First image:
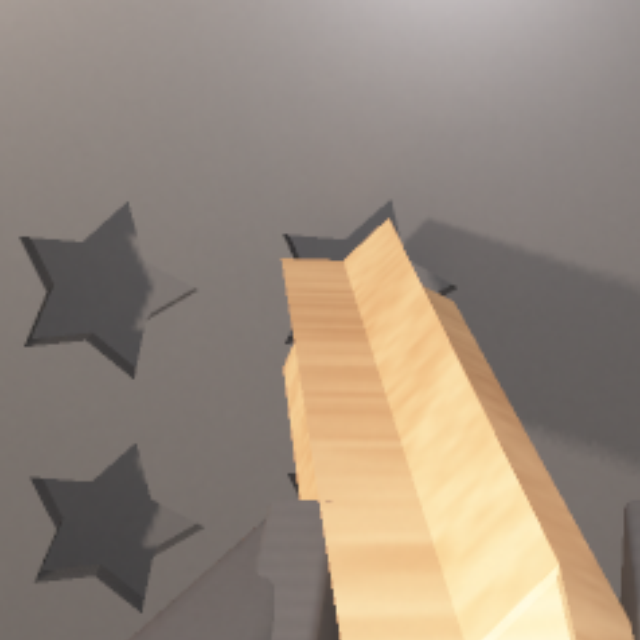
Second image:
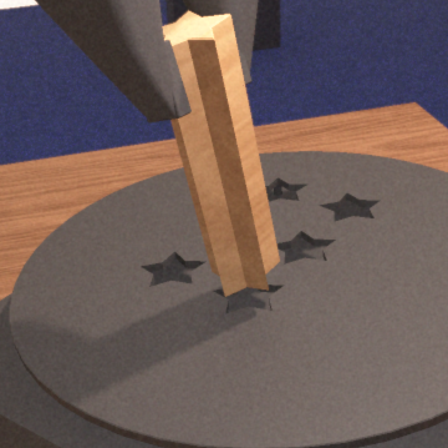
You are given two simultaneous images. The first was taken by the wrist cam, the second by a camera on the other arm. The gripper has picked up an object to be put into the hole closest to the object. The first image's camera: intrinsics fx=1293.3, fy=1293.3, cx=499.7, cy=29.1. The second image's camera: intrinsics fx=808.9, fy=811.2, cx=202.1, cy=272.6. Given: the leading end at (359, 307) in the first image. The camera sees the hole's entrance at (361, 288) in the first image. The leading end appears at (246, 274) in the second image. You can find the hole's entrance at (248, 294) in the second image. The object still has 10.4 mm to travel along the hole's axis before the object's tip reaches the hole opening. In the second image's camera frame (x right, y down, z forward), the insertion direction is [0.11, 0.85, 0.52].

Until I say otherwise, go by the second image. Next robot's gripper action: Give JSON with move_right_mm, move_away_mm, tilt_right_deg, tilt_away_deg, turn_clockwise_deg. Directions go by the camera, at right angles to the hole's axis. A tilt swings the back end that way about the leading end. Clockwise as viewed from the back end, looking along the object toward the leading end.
{"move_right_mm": 0.0, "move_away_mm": 0.5, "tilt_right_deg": 6, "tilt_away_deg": 8, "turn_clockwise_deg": 0}
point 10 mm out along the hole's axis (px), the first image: (357, 307)
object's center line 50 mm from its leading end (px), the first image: (400, 433)
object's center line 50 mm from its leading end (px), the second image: (223, 177)
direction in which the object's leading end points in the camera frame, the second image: [0.21, 0.75, 0.63]
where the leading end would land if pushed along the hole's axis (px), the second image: (248, 295)
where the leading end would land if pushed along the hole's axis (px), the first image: (364, 287)
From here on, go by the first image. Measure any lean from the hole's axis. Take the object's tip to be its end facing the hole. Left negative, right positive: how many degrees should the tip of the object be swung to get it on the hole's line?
10°
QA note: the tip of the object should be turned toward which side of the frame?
Right
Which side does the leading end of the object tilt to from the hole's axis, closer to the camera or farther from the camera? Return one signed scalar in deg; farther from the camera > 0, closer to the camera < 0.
+2
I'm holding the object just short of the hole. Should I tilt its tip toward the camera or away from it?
Toward the camera.
